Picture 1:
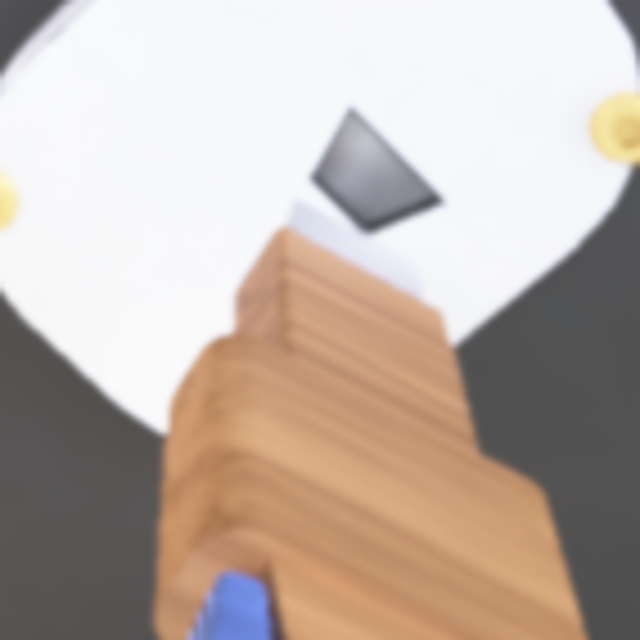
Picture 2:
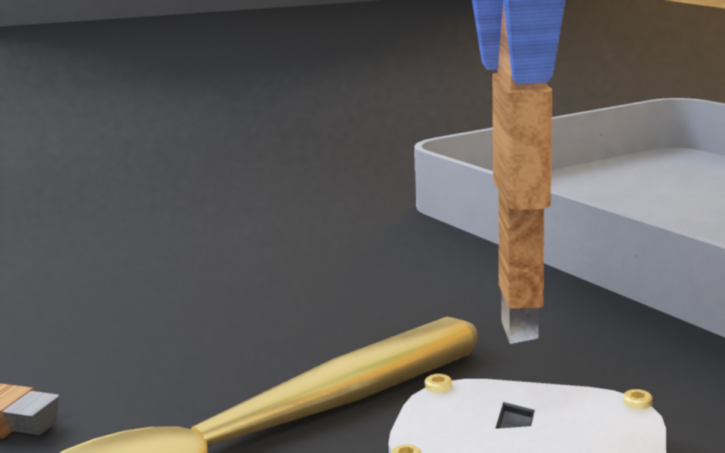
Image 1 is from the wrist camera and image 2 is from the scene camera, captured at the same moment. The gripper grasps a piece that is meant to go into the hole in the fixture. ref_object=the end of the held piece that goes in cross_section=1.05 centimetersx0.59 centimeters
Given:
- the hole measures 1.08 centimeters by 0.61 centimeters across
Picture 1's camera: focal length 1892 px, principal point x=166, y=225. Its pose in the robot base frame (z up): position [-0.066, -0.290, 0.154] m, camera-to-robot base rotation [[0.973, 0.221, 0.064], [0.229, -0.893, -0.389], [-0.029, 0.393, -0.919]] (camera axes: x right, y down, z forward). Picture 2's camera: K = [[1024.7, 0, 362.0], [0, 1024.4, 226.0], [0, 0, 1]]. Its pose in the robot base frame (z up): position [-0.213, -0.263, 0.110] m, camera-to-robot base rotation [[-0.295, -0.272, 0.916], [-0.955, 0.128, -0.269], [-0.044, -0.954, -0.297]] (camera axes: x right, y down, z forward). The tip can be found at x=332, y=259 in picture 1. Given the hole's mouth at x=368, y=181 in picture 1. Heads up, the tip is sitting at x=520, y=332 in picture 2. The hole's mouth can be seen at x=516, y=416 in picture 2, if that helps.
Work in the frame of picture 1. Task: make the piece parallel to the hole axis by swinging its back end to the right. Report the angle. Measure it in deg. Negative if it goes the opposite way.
0.0

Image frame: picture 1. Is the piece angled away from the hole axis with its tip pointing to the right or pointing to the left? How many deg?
0.0°

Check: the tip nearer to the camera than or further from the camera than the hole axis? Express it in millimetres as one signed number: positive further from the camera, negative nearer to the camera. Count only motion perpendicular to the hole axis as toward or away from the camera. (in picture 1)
-2.9

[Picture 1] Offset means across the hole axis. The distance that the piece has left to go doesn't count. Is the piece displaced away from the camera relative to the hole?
No

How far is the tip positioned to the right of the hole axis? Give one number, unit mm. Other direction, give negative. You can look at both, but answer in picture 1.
-3.6

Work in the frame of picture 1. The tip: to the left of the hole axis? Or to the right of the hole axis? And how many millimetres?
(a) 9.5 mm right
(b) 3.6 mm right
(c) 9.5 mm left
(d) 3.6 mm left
d

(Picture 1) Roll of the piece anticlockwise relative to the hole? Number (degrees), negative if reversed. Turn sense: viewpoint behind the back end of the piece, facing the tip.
16.0

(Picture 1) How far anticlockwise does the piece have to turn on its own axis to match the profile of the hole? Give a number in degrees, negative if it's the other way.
-16.0
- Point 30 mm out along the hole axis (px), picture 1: x=399, y=347
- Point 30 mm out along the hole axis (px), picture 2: x=516, y=278
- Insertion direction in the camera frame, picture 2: [0.04, 0.95, 0.30]
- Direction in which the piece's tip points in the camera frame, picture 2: [0.04, 0.95, 0.30]
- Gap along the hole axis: 20.5 mm
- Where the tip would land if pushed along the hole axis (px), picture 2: x=520, y=427
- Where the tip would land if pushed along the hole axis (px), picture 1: x=319, y=156

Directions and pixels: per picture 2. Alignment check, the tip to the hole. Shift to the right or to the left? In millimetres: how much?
0.8 mm left

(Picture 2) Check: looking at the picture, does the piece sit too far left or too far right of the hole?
Too far right
